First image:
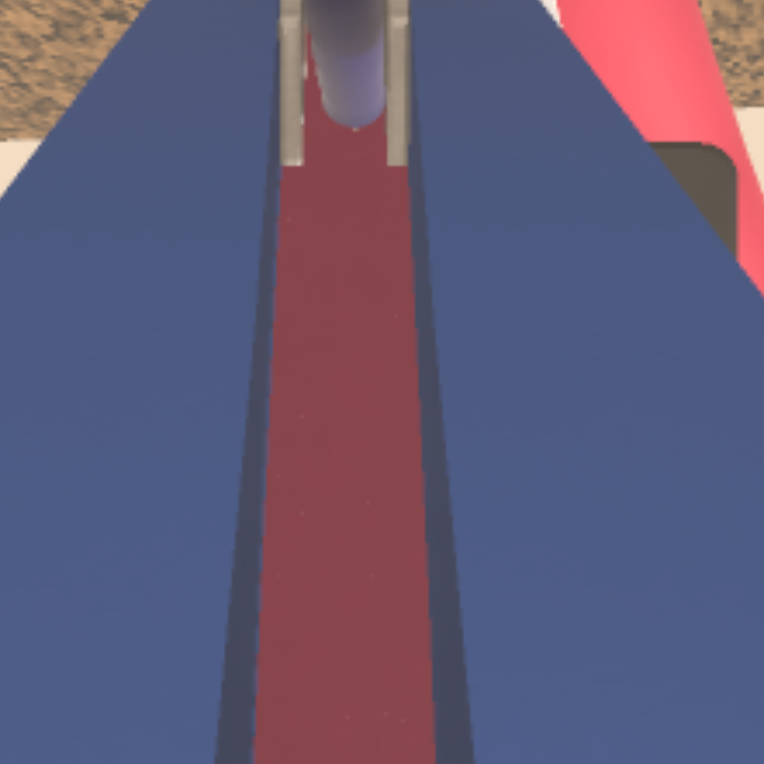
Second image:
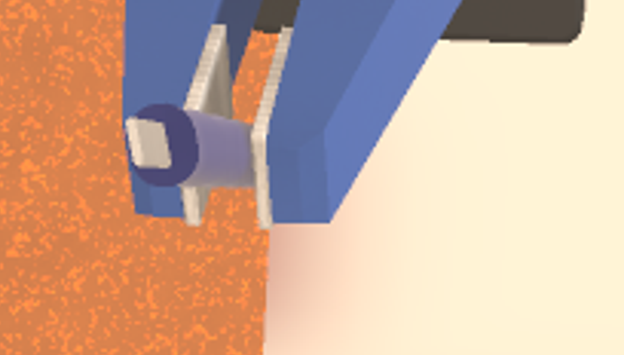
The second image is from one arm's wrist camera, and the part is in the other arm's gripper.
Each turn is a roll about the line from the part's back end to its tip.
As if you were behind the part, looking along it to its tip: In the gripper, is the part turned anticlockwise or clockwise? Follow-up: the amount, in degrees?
14° clockwise
